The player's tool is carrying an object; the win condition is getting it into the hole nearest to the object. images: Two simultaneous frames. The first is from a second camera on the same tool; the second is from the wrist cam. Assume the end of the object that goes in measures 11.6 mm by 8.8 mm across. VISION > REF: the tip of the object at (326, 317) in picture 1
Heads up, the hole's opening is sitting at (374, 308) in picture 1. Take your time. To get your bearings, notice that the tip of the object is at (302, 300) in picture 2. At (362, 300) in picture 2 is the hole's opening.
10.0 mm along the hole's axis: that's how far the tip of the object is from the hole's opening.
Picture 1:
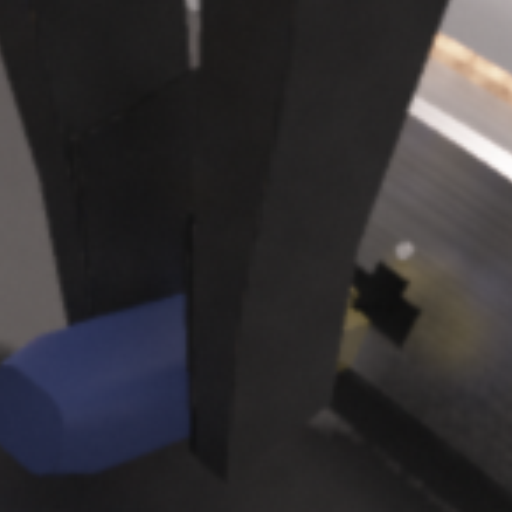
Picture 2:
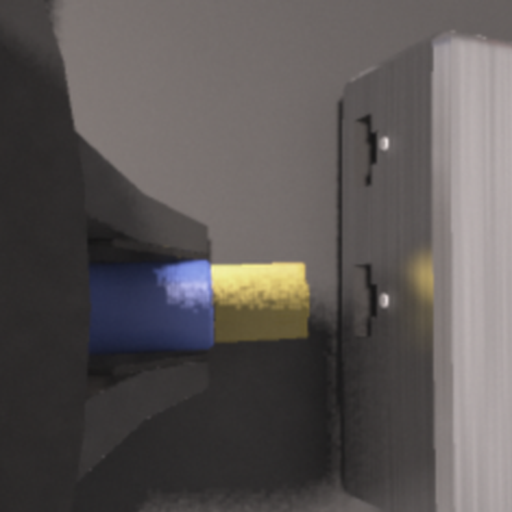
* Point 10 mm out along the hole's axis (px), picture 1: (331, 310)
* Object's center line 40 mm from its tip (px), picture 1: (94, 394)
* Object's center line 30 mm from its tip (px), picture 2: (114, 308)
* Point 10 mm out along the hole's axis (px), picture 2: (305, 301)
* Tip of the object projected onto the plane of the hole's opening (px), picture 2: (359, 299)
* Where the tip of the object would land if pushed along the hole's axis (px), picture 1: (369, 315)
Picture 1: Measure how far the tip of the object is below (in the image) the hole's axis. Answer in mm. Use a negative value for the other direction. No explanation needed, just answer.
1
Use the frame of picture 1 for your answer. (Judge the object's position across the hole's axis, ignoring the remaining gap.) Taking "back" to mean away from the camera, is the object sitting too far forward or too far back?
too far back
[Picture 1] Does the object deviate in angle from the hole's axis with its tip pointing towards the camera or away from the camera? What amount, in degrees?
Towards, 3.9°
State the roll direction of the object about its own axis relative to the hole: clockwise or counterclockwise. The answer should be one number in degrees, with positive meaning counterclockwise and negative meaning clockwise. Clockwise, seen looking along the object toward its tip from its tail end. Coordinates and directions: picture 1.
0.0
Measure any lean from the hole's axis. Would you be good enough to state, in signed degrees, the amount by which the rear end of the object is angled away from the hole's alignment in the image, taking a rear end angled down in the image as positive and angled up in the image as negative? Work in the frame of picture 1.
+8.8°
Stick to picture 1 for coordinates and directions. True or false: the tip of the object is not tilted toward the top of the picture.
False
